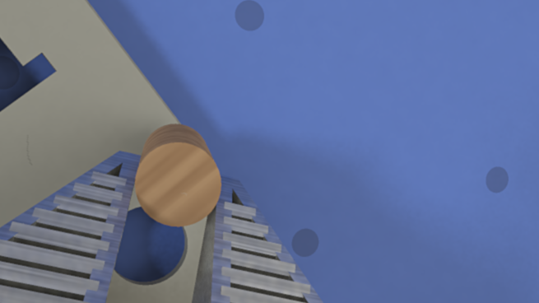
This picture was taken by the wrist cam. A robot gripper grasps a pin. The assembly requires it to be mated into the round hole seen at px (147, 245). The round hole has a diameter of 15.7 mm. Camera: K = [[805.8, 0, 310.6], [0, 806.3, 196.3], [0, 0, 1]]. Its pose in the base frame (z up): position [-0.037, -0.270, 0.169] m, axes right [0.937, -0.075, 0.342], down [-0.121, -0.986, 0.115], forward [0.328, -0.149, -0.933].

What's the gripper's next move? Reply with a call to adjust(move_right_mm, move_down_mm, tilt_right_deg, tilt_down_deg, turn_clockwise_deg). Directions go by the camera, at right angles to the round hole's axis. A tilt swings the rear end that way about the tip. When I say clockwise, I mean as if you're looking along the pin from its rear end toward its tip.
adjust(-4.3, 17.8, 10, -2, 0)
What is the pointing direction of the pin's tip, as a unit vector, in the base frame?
[0.18, 0.03, -0.98]
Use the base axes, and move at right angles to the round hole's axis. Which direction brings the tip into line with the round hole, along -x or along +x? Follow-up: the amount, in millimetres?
5.7 mm -x
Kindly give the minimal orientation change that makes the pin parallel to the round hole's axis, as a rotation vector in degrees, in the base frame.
[-2, 10, 0]
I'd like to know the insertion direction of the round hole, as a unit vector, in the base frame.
[0.00, 0.00, -1.00]
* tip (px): (175, 156)
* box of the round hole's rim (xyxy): [106, 205, 187, 285]
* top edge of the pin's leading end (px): (175, 123)
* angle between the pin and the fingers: 36 degrees
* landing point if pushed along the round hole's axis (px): (167, 153)
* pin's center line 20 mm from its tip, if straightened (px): (198, 165)
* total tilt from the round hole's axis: 10 degrees
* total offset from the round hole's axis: 18.3 mm
